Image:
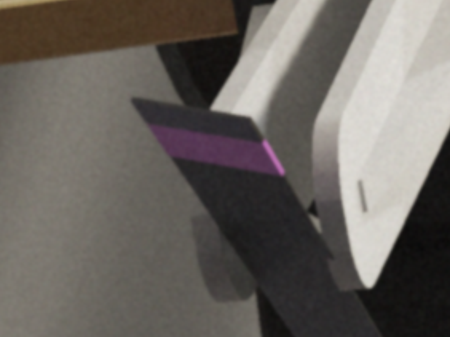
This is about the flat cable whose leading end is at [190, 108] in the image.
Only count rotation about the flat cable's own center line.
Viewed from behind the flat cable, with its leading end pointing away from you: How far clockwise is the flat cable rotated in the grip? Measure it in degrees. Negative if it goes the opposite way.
-17
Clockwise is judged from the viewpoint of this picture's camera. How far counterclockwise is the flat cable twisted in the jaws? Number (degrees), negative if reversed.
-17
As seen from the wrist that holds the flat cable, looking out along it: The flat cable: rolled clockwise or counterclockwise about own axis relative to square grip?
counterclockwise
